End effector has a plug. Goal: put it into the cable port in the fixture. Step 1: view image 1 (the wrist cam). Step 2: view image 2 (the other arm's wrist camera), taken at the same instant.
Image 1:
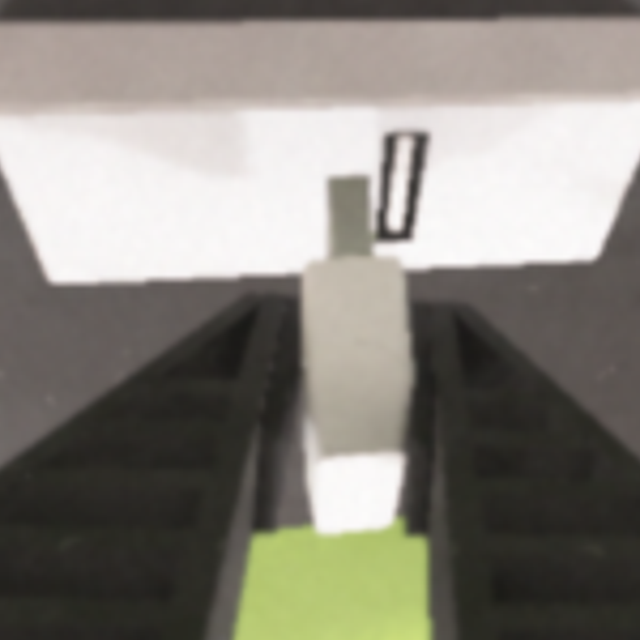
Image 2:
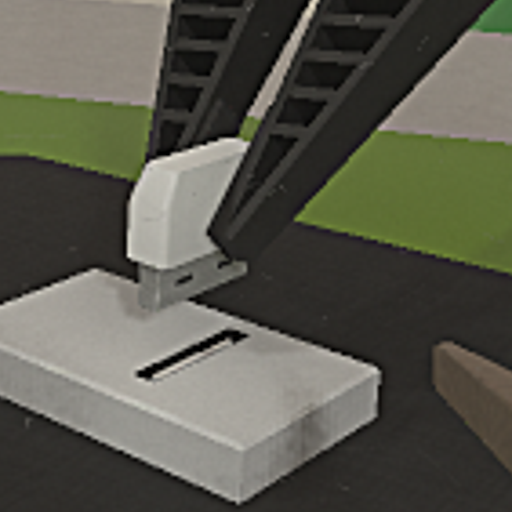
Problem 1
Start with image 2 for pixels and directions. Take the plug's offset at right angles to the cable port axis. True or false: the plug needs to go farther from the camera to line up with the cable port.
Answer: False
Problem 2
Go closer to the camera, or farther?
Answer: Closer.
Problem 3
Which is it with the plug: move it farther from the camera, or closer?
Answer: Move it closer to the camera, 10.1 mm.
